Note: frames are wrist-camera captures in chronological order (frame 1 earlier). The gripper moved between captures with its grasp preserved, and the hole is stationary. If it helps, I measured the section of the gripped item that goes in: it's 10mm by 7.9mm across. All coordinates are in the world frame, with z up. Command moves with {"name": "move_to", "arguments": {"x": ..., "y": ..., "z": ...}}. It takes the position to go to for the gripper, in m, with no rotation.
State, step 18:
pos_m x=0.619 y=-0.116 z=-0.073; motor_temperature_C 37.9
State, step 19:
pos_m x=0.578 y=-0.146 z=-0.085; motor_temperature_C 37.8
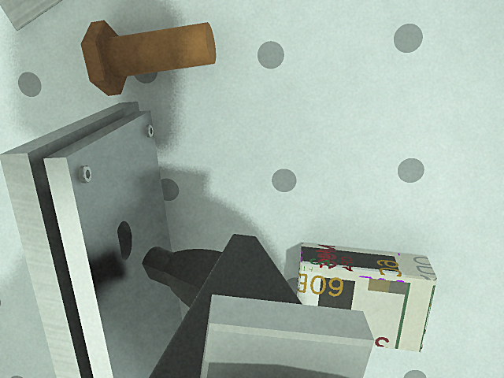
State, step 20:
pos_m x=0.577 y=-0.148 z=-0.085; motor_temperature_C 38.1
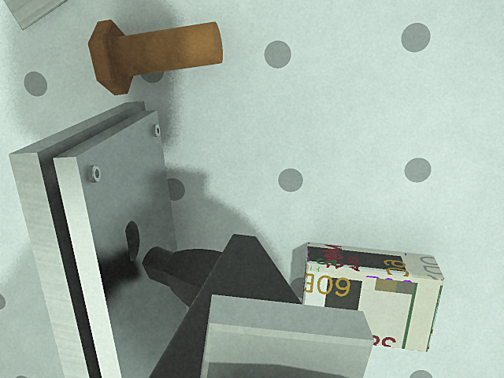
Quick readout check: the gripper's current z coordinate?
-0.085

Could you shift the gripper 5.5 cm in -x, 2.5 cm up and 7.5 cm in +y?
{"name": "move_to", "arguments": {"x": 0.522, "y": -0.073, "z": -0.060}}

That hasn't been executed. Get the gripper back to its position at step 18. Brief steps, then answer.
Now at x=0.577 y=-0.148 z=-0.085
Move by x=0.042 y=0.032 z=0.012
x: 0.577 + 0.042 = 0.619
y: -0.148 + 0.032 = -0.116
z: -0.085 + 0.012 = -0.073
Final answer: {"name": "move_to", "arguments": {"x": 0.619, "y": -0.116, "z": -0.073}}
